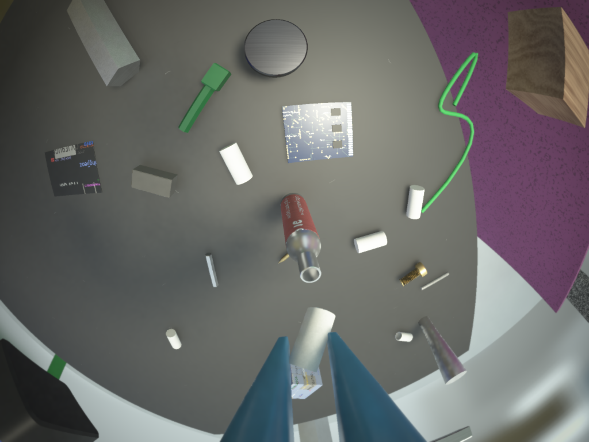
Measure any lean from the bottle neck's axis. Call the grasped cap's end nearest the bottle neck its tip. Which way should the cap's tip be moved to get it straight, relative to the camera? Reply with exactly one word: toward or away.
away
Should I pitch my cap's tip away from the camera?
Yes.
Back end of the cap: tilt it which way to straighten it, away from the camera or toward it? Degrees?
Toward the camera, 22.0°
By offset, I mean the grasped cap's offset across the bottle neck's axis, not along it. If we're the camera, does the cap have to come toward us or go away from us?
toward us
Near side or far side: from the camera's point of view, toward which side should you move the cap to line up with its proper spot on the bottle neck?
Near side
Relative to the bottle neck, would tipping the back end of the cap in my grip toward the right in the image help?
Yes
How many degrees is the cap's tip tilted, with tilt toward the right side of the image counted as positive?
30.9°
